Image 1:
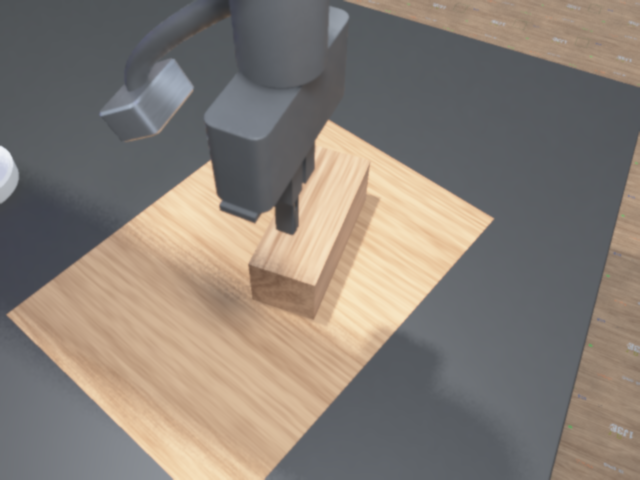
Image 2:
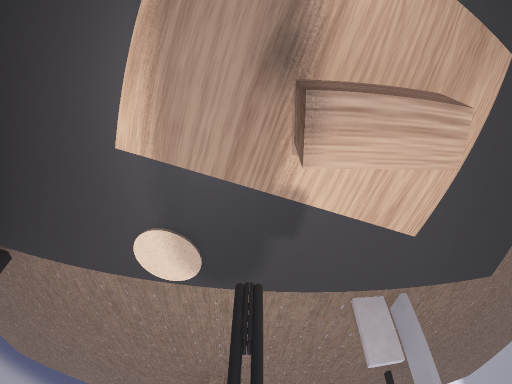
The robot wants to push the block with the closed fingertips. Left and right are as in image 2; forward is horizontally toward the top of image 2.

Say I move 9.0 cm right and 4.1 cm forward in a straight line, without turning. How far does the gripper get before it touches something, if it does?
All the way
